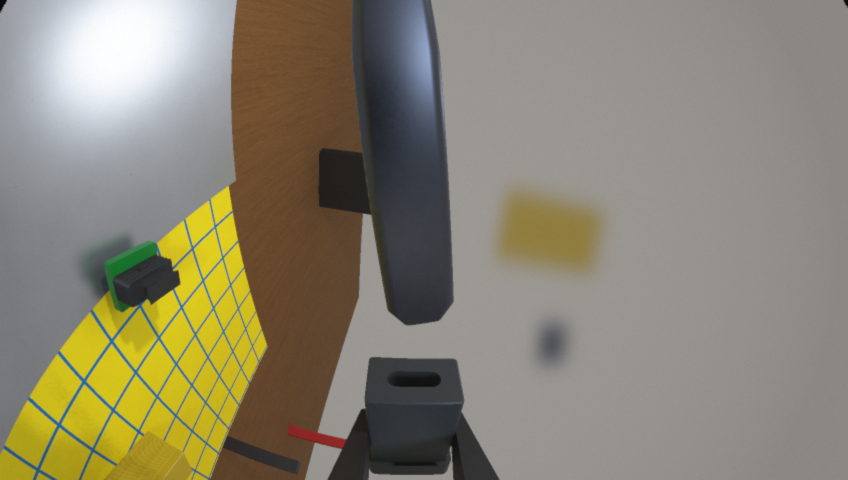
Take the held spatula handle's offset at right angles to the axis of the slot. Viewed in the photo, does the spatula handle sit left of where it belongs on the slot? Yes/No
No
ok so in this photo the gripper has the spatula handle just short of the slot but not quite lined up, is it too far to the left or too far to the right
too far to the right
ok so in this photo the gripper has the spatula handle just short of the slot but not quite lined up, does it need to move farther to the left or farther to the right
farther to the left
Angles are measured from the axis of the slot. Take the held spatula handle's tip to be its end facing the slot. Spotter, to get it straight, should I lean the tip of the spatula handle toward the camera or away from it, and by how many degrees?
Toward the camera, 2°
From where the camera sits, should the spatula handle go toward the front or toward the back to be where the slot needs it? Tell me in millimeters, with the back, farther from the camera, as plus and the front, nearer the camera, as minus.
+4.2 mm
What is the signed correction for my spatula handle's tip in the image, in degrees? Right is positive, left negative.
-9°
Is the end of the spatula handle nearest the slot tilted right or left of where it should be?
right
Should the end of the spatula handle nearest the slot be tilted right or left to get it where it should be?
left
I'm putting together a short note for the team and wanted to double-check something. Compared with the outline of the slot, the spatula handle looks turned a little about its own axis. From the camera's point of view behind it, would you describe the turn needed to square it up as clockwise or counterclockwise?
Clockwise
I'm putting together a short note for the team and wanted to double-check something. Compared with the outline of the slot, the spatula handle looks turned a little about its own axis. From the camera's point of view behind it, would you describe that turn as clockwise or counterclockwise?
Counterclockwise
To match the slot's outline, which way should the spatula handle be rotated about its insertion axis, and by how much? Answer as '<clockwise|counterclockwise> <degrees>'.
clockwise 5
